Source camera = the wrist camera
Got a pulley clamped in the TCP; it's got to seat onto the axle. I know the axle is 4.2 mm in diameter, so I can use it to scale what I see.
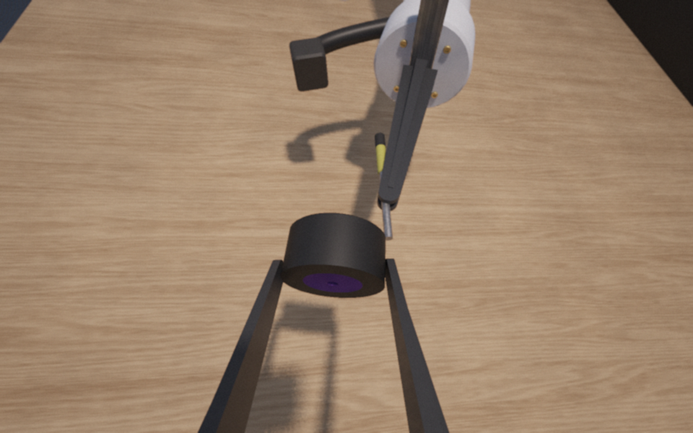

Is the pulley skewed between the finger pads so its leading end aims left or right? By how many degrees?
right, 5°
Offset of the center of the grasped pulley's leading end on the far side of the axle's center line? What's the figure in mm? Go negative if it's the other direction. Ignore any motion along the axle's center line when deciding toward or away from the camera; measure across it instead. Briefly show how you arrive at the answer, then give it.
Leading end at (337, 236), axle at (388, 238)
Gap along the axis ≈ 5.6 mm
Pushed straight on, it lands at (337, 224)
Its miss has a component of 15.8 px towards the camera
Scale that way ≈ 1.01 px/mm
Offset = 15.8 / 1.01 = 15.6 mm
So: -15.6
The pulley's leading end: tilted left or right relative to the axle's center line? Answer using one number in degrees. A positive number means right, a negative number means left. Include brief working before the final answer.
Leading end at (337, 236)
20 mm back along its center line: (332, 281)
If it were straight, that would be at (337, 281)
The difference has a component of 4.4 px left
At about 2.51 px/mm, that's 4.4 / 2.51 = 1.8 mm
Its rear end leans asin(1.8 / 20) = 5° that way, so its leading end points right
So: +5
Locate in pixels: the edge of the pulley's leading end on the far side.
(341, 255)
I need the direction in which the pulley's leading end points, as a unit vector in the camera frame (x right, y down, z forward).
[0.08, -0.86, 0.50]
